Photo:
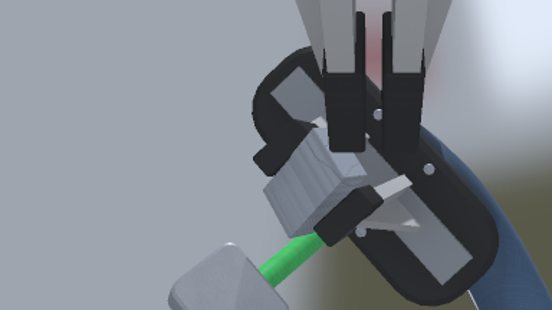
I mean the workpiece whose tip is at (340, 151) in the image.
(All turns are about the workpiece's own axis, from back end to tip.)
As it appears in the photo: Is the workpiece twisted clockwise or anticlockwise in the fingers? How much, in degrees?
18.1 degrees clockwise

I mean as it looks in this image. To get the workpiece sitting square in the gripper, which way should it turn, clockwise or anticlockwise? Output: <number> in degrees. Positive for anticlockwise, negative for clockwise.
18.1

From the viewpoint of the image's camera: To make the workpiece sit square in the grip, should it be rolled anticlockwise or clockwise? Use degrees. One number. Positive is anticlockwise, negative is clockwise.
18.1
